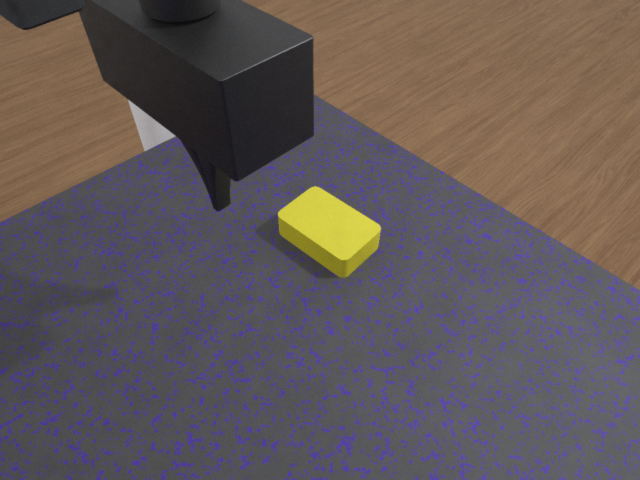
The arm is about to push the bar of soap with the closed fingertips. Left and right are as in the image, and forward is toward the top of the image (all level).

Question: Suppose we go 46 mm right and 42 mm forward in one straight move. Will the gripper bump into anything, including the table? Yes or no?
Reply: No
